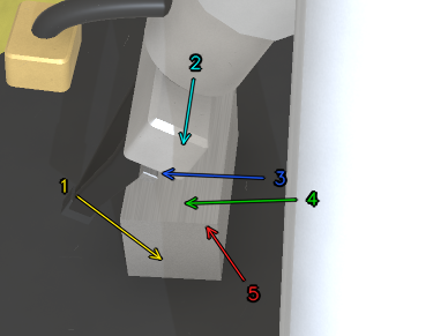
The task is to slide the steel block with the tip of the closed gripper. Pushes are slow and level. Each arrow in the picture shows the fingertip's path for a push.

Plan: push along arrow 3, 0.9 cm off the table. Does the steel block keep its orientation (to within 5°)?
No
